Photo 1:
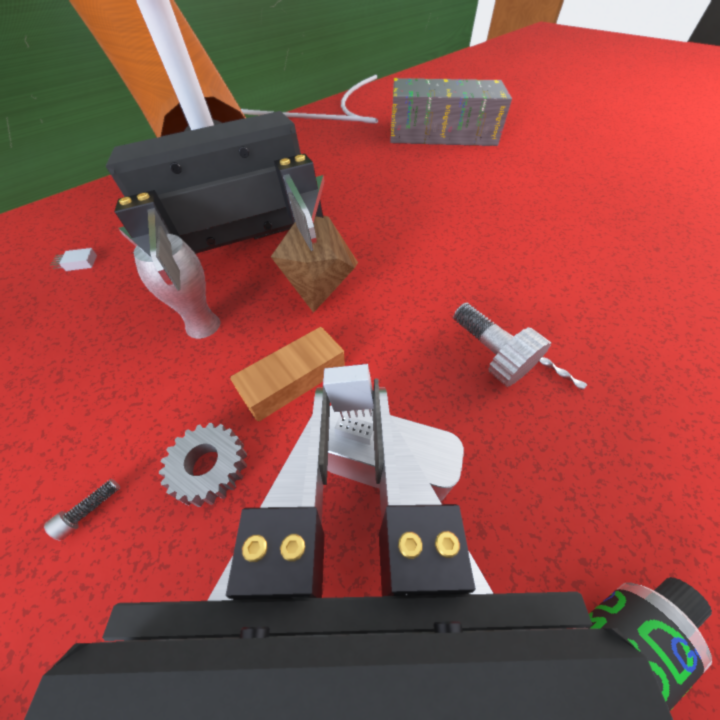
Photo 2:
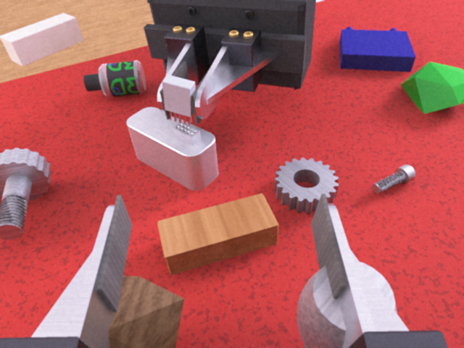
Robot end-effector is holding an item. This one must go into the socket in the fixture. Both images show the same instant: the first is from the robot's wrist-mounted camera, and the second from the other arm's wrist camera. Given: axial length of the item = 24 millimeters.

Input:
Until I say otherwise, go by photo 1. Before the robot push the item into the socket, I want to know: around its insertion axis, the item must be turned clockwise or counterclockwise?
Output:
Clockwise
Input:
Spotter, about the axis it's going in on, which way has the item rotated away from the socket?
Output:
Counterclockwise
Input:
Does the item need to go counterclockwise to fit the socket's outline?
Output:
No
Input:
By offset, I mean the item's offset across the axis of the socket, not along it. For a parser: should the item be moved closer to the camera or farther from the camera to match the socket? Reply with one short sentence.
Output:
It should be moved closer to the camera.
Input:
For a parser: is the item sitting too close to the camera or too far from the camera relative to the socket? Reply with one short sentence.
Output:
It is too far from the camera.
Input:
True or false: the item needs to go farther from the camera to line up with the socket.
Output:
False
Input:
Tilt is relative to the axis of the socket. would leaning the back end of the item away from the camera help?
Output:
no
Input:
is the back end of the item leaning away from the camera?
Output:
yes
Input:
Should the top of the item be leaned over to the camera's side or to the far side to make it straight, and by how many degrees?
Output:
To the camera's side, 4 degrees.
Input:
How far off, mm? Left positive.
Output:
-1 mm
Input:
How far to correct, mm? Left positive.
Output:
1 mm
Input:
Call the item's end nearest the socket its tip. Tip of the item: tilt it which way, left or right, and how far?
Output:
8° to the left
